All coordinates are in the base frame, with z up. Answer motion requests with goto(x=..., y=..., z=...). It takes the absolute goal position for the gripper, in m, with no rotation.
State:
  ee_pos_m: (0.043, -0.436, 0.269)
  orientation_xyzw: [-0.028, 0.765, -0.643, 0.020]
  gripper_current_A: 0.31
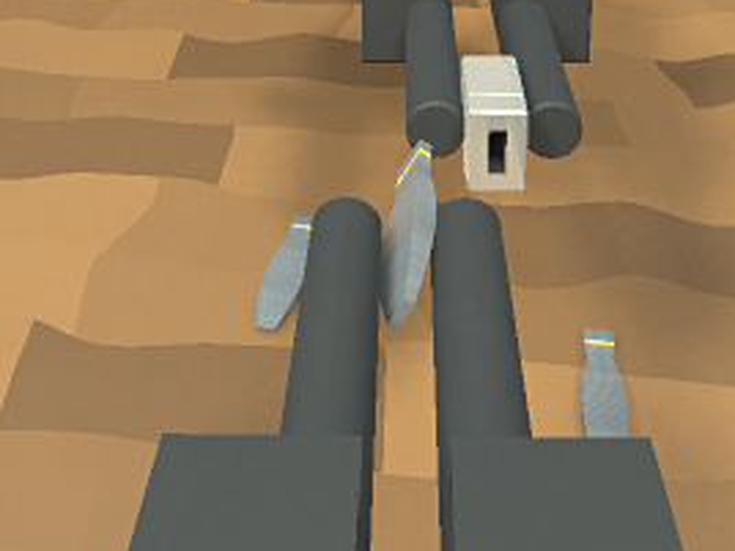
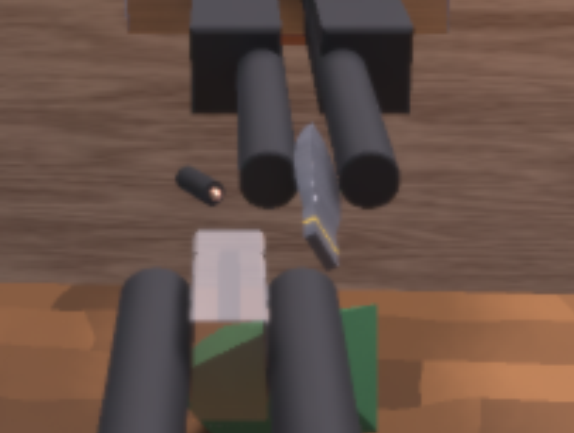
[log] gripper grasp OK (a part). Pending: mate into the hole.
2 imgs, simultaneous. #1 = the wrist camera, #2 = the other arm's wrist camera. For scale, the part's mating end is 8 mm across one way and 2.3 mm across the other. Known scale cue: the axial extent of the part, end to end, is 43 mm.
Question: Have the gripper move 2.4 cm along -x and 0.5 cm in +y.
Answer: goto(x=0.019, y=-0.431, z=0.269)
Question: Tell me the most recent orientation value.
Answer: [-0.028, 0.765, -0.643, 0.020]
